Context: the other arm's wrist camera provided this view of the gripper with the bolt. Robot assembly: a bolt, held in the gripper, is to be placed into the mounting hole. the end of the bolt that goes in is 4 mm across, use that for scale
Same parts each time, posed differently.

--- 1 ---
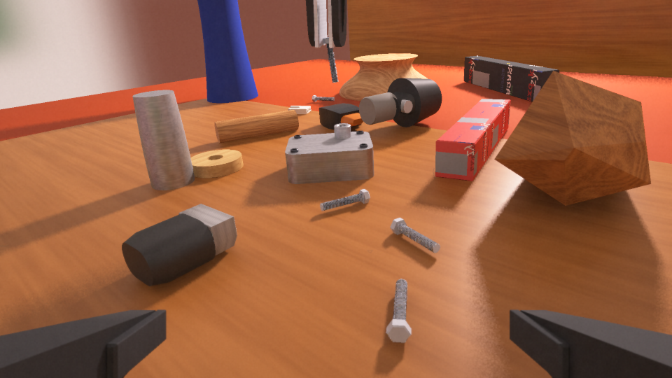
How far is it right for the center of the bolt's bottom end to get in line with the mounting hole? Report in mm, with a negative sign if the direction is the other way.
2.4
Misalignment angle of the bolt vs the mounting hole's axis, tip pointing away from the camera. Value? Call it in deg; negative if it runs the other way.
-1
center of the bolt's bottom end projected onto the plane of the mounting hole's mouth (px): (338, 125)
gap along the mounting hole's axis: 26.0 mm

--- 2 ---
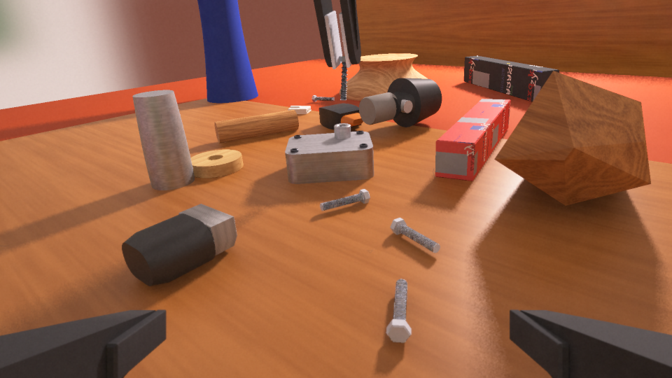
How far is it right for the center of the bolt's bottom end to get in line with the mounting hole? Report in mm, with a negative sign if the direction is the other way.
-1.7
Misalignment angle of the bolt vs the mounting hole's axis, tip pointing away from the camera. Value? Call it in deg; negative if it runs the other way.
-5
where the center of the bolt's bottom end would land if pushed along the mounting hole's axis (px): (344, 124)
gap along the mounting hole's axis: 14.9 mm

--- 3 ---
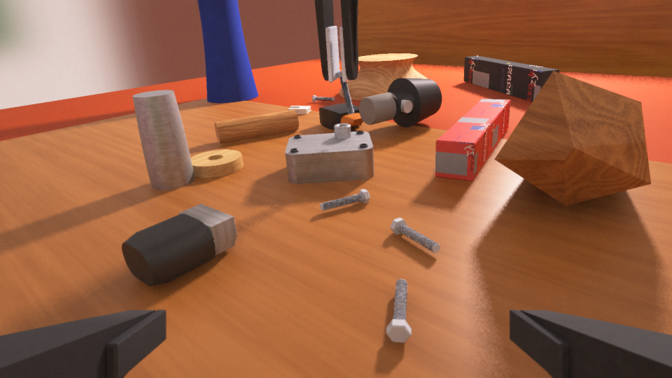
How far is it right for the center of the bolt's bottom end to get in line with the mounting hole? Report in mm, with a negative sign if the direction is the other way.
-6.0
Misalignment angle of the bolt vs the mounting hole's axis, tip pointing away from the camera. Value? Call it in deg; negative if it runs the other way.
-3
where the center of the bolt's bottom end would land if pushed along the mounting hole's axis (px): (352, 126)
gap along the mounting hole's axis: 7.6 mm

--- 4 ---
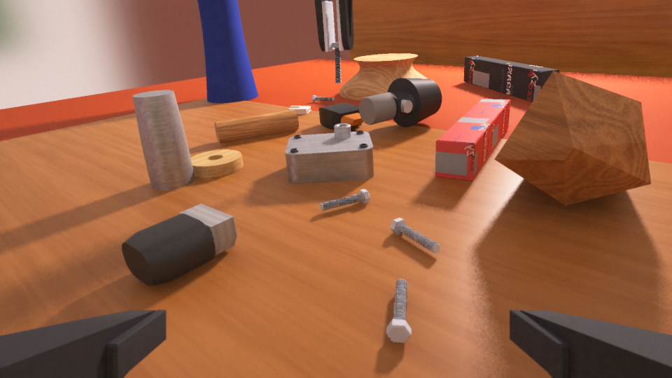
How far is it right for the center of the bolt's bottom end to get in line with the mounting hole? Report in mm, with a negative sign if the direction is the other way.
0.8
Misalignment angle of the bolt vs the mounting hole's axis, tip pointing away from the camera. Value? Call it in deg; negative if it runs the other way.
-1
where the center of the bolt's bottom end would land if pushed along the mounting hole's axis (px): (340, 114)
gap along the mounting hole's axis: 20.9 mm

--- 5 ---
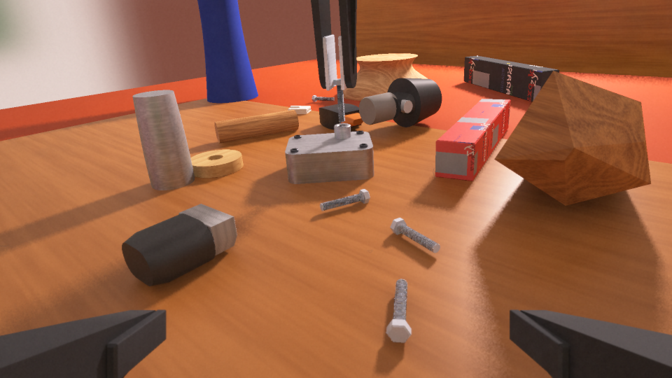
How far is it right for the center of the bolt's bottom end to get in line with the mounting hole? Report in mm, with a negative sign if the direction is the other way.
0.0
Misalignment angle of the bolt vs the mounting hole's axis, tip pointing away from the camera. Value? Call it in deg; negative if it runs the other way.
0
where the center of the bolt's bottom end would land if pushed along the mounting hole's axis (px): (342, 125)
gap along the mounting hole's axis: 2.4 mm

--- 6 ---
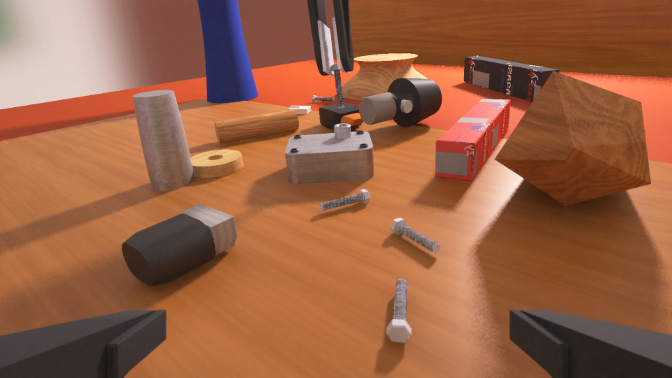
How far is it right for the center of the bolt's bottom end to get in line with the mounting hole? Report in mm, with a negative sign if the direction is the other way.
0.0
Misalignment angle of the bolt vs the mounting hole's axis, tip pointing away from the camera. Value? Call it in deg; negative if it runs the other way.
-18
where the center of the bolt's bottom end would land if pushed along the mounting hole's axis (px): (342, 125)
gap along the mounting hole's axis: 10.8 mm
